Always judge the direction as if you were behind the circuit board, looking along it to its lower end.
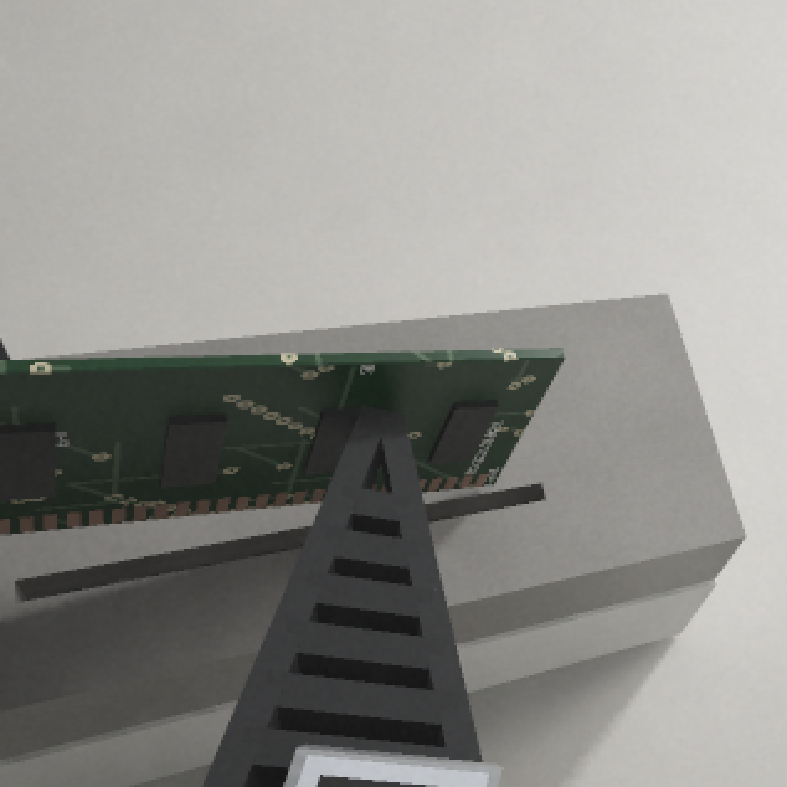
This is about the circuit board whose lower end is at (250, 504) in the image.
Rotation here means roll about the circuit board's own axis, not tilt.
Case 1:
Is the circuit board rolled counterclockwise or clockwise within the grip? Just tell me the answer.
counterclockwise

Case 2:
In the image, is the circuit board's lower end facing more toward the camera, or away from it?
away
